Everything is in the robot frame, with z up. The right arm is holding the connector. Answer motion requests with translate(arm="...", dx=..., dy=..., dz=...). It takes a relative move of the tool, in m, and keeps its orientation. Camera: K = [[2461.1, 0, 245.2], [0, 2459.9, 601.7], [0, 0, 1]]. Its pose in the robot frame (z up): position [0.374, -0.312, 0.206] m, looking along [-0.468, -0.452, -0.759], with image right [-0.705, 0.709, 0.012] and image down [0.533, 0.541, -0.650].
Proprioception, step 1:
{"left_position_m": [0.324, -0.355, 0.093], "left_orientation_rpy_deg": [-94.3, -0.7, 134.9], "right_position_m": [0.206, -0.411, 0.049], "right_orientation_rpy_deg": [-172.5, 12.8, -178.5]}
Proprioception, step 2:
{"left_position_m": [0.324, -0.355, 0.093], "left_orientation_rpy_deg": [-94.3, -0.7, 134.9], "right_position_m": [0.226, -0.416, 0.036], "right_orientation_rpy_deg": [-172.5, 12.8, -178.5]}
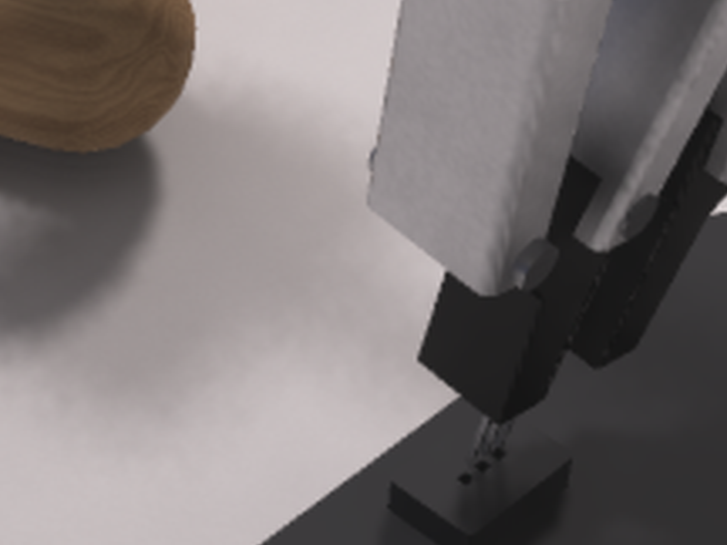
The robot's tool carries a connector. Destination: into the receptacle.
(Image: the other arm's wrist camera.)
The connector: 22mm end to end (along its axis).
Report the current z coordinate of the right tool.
0.036 m
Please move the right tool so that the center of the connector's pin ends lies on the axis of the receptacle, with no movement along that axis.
translate(arm="right", dx=0.001, dy=0.001, dz=0.000)
